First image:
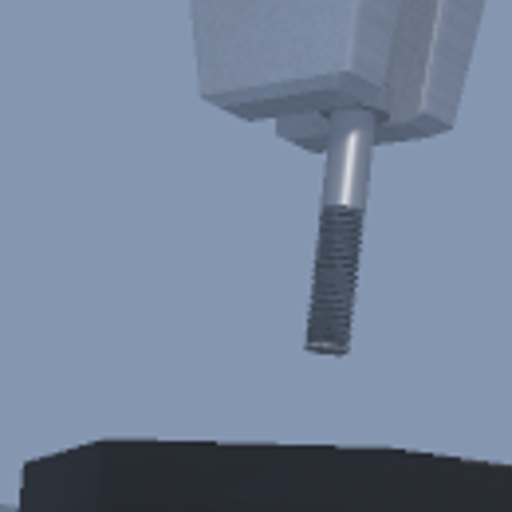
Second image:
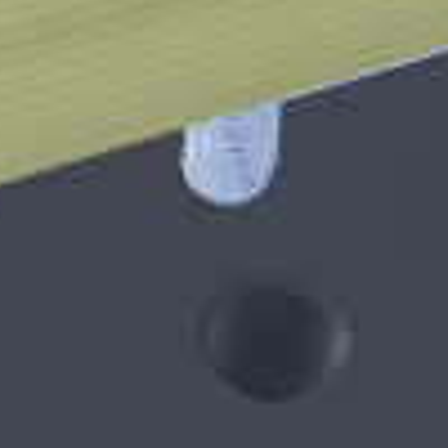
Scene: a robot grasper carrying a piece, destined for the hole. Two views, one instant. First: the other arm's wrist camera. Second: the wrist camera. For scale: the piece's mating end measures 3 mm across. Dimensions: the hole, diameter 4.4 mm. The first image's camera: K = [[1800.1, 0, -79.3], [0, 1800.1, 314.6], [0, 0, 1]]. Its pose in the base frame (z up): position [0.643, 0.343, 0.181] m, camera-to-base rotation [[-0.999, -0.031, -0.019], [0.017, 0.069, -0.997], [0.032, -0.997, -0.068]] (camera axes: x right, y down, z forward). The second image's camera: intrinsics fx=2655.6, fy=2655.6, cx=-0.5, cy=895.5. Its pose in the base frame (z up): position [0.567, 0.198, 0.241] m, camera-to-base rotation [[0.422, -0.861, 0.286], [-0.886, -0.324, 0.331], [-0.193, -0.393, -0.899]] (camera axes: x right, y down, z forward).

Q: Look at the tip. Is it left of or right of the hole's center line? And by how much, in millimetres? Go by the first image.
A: 0.5 mm left
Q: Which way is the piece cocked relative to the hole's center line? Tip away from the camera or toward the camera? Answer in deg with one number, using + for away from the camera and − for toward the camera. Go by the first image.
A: 1
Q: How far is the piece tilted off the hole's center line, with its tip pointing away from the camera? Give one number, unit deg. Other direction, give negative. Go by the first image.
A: 1
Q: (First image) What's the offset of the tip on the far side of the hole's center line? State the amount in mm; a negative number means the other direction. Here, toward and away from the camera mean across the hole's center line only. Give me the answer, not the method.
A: -3.2
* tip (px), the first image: [326, 351]
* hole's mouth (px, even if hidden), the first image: [324, 480]
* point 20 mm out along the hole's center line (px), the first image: [345, 186]
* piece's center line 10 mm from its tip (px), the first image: [343, 202]
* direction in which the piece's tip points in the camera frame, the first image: [-0.15, 0.98, -0.15]
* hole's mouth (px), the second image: [273, 338]
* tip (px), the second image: [228, 163]
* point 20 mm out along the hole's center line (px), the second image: [346, 25]
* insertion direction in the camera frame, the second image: [0.00, 0.23, 0.97]
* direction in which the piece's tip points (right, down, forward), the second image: [0.05, 0.21, 0.98]
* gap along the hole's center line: 8.0 mm
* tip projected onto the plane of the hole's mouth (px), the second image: [209, 276]
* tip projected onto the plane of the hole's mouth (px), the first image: [317, 474]
